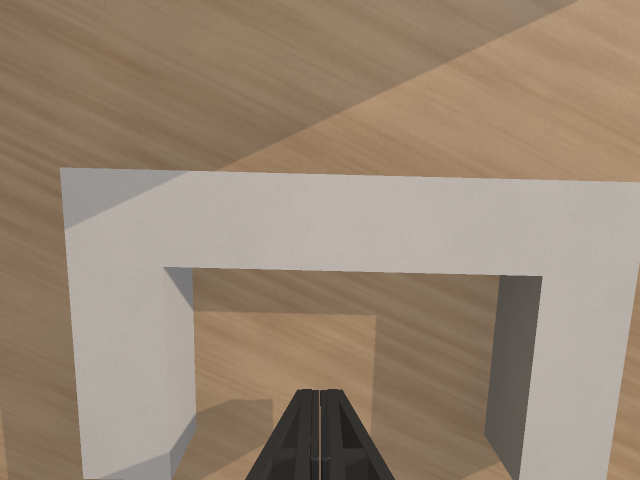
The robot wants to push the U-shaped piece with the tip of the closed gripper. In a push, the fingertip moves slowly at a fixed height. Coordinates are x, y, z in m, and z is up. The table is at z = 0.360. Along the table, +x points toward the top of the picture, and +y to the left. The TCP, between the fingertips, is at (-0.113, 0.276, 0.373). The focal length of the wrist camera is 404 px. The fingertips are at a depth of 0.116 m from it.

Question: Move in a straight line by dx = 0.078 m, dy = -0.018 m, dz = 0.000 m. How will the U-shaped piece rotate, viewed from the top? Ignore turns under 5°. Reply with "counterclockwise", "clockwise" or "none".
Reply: none

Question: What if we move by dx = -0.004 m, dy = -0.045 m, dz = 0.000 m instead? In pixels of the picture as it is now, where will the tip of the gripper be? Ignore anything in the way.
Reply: (476, 424)

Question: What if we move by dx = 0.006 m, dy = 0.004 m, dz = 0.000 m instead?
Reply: (306, 393)

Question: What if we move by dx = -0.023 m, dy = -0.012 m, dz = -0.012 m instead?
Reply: (356, 455)
